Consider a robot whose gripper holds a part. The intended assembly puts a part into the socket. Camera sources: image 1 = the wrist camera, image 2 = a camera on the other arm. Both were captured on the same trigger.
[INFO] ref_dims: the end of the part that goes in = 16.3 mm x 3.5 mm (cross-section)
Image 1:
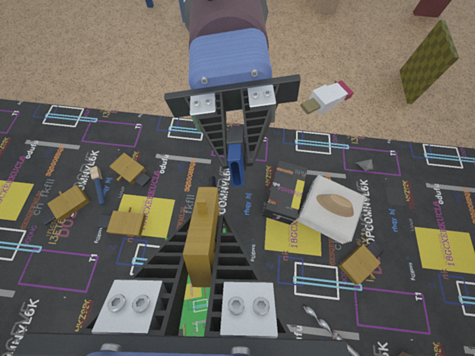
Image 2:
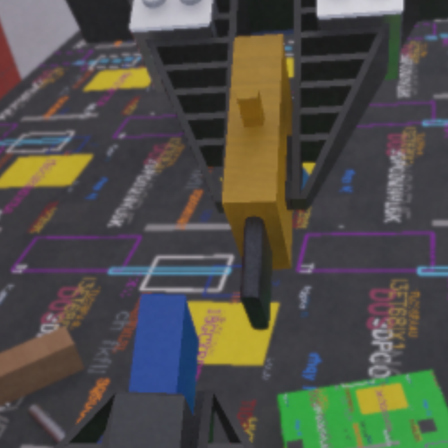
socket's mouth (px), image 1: (235, 174)
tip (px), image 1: (213, 186)
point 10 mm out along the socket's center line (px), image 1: (235, 185)
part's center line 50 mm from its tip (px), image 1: (200, 266)
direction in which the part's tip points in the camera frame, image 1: [0.02, -0.64, 0.77]
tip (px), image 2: (255, 314)
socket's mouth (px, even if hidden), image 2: (172, 317)
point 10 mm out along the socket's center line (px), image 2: (178, 264)
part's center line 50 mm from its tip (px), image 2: (266, 92)
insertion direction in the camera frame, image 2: [-0.04, 0.91, -0.41]
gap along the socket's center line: 3 mm
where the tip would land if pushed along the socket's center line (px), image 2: (254, 331)
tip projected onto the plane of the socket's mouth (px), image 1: (213, 182)
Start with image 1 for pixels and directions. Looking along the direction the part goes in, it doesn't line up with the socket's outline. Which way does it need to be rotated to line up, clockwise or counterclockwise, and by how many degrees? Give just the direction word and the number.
counterclockwise 6
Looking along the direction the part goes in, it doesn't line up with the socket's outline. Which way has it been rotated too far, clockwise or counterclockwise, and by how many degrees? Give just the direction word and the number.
clockwise 6
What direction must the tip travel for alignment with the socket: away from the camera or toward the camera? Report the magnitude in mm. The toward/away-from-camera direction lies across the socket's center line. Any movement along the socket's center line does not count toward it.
toward, 8 mm
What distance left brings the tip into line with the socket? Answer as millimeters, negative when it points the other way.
-12
